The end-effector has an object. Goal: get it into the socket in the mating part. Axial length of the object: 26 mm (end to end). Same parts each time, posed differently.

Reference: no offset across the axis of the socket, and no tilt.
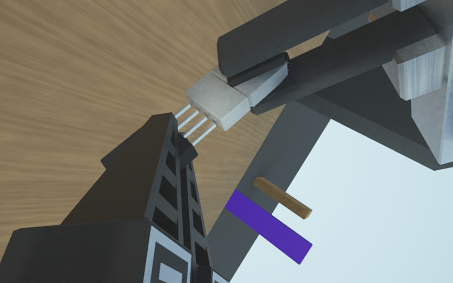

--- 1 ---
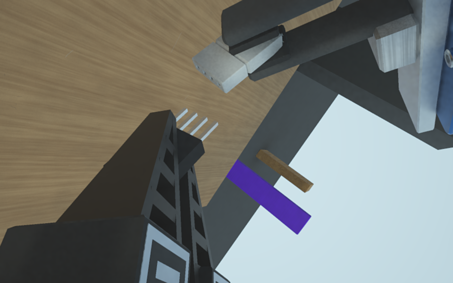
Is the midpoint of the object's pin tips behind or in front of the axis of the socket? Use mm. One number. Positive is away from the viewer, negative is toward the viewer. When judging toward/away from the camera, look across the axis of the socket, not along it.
-9.2
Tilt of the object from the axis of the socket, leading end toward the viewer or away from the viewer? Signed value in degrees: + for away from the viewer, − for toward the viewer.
+20
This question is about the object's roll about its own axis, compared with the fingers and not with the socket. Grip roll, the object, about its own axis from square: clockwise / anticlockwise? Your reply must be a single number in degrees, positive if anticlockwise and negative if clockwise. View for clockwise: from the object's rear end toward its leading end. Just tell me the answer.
-1
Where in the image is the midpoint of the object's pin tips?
(200, 115)

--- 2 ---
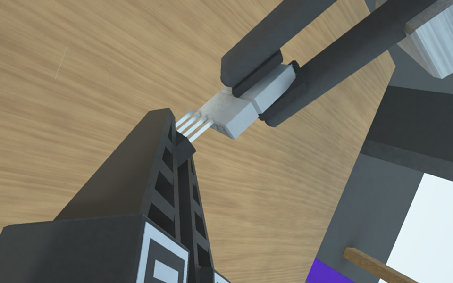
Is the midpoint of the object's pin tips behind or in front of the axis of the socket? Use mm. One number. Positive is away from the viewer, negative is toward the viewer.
+0.8
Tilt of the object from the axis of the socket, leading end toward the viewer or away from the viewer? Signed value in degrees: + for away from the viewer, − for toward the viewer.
+1
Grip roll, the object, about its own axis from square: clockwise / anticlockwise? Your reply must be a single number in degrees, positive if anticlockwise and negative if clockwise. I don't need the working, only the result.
+20
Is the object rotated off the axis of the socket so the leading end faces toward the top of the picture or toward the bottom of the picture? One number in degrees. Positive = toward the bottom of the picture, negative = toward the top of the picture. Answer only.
+2
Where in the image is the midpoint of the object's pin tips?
(201, 115)

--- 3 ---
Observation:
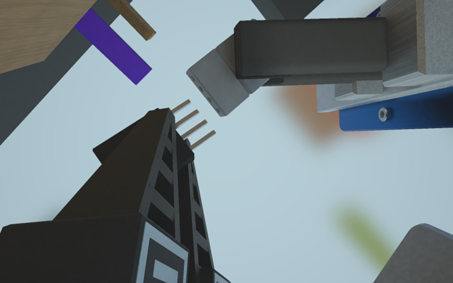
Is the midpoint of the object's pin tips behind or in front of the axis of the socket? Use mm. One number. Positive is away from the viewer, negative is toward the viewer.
-1.9
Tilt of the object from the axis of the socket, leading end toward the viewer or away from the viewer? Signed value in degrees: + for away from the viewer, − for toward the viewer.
+1
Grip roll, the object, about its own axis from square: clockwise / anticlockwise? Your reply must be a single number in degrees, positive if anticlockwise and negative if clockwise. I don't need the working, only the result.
-23
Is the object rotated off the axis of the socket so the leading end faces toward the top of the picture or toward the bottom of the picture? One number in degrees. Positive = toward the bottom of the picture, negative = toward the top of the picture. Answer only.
+6
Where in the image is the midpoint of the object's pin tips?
(202, 116)

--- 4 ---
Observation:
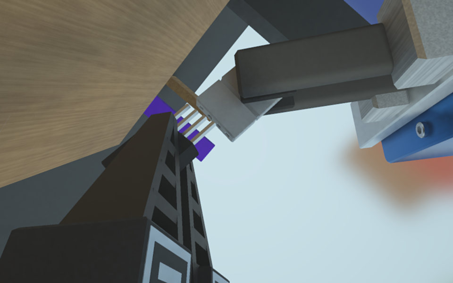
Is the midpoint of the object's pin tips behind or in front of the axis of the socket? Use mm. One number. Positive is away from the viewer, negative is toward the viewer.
-5.2
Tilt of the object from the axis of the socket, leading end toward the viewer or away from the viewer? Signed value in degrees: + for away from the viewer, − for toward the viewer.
+2
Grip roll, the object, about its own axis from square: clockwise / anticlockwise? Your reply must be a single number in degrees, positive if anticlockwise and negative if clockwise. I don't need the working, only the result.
+3
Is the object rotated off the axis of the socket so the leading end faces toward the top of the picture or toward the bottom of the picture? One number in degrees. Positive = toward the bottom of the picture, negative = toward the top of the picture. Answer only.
-1
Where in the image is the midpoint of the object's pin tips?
(201, 113)

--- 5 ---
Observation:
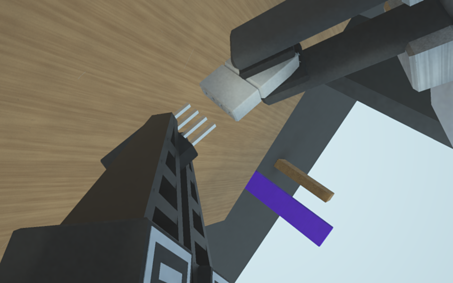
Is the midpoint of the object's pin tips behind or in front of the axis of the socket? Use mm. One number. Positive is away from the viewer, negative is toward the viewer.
-3.4
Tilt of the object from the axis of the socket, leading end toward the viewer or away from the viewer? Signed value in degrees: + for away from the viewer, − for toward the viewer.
+6
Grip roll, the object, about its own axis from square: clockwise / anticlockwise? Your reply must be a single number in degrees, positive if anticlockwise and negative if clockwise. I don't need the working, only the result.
0
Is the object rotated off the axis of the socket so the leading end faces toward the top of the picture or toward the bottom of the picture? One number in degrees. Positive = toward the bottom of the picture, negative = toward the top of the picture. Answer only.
0
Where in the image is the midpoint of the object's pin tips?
(201, 113)

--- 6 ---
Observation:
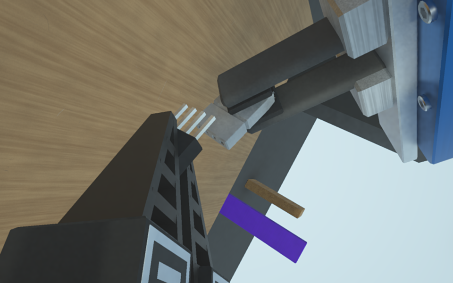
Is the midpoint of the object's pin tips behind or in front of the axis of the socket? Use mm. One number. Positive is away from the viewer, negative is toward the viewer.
-17.9
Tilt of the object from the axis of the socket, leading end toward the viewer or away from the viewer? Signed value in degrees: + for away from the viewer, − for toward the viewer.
+3
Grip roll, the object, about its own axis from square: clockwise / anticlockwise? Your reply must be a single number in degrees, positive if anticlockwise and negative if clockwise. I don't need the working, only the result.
+7
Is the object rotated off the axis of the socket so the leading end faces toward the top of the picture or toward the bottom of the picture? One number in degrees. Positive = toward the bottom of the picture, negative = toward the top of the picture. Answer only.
-4
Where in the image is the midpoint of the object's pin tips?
(199, 110)
